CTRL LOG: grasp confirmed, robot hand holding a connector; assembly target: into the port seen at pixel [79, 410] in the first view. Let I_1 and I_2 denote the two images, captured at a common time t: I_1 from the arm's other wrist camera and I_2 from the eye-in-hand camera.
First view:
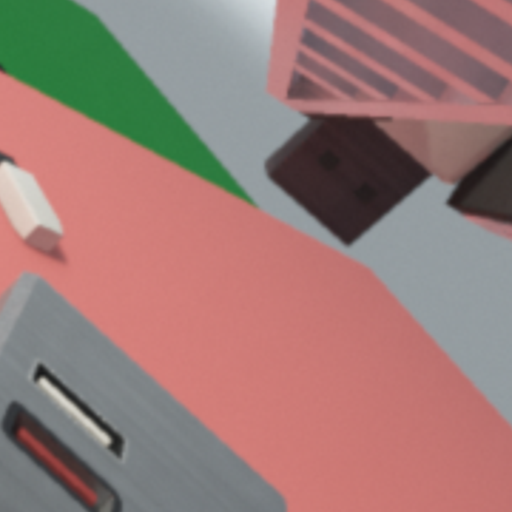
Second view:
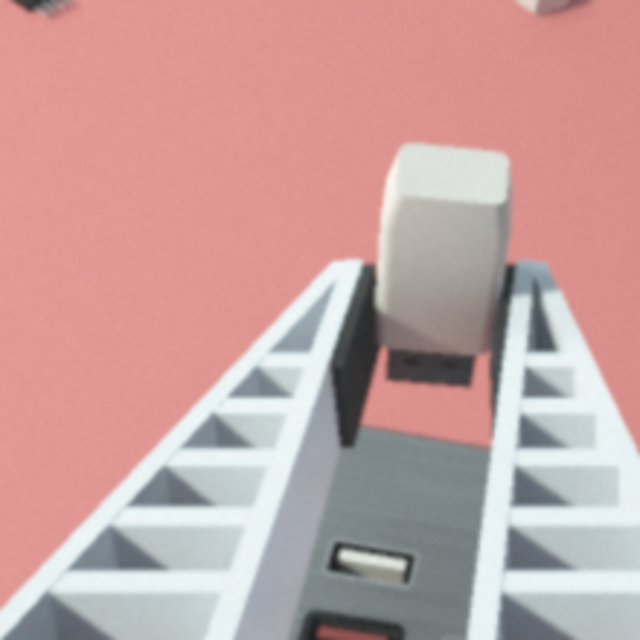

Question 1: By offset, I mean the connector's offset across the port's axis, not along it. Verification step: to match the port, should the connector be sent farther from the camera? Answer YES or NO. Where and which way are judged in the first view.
NO
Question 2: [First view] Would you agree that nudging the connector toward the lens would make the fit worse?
No
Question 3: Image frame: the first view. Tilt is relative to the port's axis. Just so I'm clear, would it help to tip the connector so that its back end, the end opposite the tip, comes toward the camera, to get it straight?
No
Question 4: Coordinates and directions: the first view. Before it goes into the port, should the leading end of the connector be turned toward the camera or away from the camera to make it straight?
toward
